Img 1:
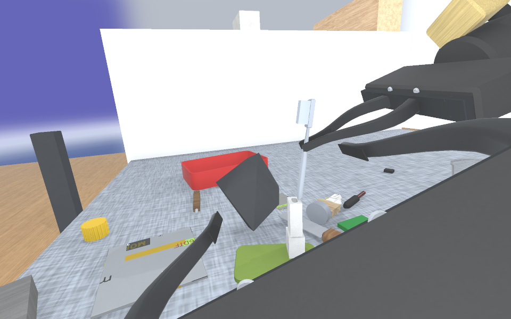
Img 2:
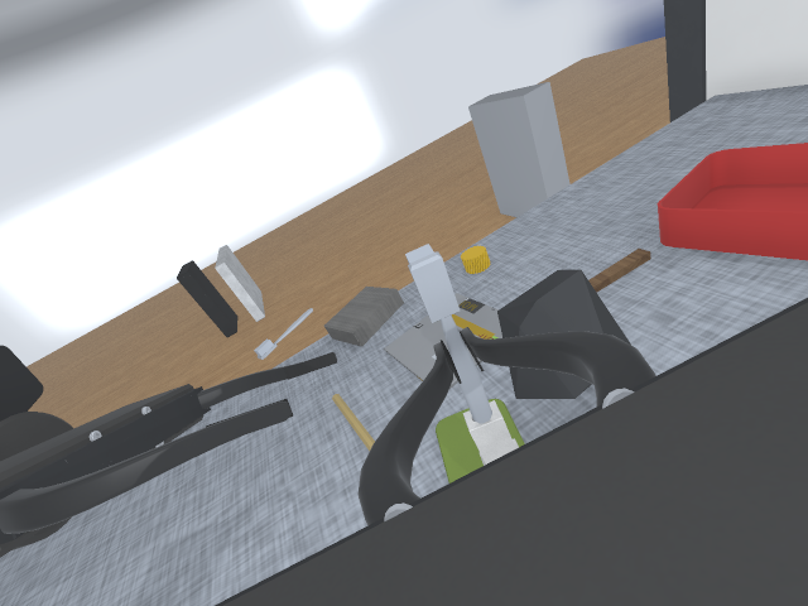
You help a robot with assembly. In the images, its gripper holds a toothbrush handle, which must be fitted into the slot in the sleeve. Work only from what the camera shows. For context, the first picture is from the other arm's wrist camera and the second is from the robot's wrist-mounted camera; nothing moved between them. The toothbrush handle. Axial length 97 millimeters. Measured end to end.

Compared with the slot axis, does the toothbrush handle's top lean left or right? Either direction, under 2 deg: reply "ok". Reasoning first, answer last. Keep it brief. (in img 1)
Leading end at (298, 198)
50 mm back along its center line: (305, 149)
If it were straight, that would be at (298, 150)
The difference has a component of 7.0 px right
At about 1.08 px/mm, that's 7.0 / 1.08 = 6.5 mm
Its top leans asin(6.5 / 50) = 7° that way, so its leading end points left
Answer: Right
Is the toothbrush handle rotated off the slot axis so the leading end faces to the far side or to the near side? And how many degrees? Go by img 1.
4 deg to the near side
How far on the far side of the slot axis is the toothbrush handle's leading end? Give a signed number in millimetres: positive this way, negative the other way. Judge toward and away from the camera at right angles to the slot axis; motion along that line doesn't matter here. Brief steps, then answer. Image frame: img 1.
Img 1: leading end at (298, 198), slot at (294, 200)
Img 2: leading end at (484, 420), slot at (482, 415)
Let g be the gap along the axis, d the offset away from img 1's camera, and s the offset to the right in img 1
s ≈ 4.2 mm
In img 1 it looks 1.4 mm out along the axis: 0.9 g + 0.43 d = 1.4
In img 2 it looks 0.0 mm across the axis (right is positive): 0.98 d - 0.21 s = 0.0
Solving: g = 1.1 mm, d = 0.9 mm
Answer: 0.9
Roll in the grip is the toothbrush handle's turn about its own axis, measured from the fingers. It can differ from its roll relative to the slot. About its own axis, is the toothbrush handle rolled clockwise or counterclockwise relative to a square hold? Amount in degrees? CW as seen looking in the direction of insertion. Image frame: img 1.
1 deg clockwise
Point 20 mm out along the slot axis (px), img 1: (294, 181)
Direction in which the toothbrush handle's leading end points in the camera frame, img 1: [-0.08, 0.97, 0.21]
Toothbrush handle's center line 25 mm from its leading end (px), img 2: (472, 389)
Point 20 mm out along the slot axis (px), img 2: (469, 387)
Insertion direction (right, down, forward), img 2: [0.40, 0.78, 0.49]
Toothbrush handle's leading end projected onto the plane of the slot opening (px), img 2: (485, 421)
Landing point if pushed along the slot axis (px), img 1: (298, 199)
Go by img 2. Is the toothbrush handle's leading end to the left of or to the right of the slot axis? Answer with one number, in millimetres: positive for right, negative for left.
0.0
